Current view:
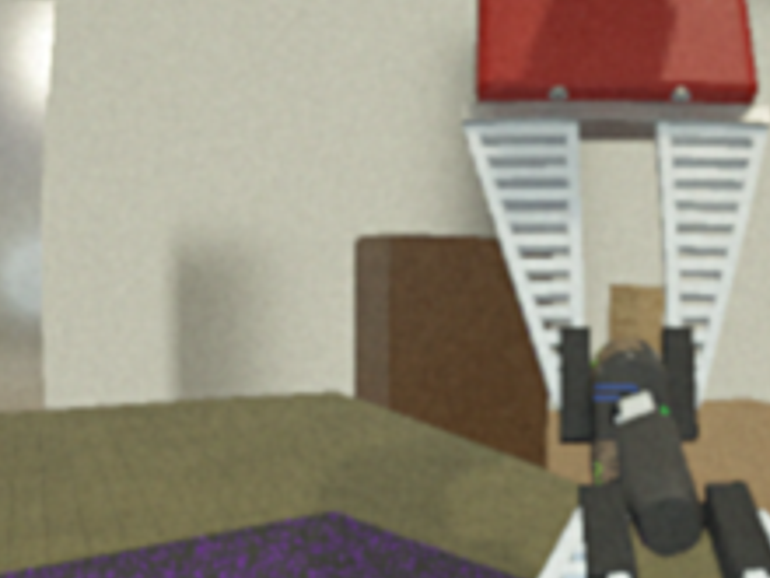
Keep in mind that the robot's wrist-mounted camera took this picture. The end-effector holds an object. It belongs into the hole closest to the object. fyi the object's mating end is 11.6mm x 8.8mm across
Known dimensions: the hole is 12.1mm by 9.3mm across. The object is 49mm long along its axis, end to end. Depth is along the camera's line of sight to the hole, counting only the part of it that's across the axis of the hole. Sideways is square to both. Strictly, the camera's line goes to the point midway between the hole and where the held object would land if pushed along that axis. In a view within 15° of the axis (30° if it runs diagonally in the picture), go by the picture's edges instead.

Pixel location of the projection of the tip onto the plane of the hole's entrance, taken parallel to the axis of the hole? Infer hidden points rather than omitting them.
(634, 397)

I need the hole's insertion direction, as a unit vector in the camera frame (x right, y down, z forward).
[0.01, -0.34, 0.94]

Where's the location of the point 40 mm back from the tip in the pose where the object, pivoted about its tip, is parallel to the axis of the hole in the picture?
(665, 484)

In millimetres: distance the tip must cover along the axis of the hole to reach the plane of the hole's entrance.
Hard to tell at this size: roughly 0 to 24 mm. A closer look would help.

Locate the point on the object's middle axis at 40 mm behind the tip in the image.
(664, 504)

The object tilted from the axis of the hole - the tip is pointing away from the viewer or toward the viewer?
toward

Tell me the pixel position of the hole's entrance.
(633, 414)

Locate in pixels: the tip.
(641, 418)

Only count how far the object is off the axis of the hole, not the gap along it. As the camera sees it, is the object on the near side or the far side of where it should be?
the near side

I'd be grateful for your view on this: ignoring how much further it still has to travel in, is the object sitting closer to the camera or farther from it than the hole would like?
closer

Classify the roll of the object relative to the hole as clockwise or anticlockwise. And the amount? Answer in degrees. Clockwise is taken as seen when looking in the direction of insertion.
anticlockwise, 20°
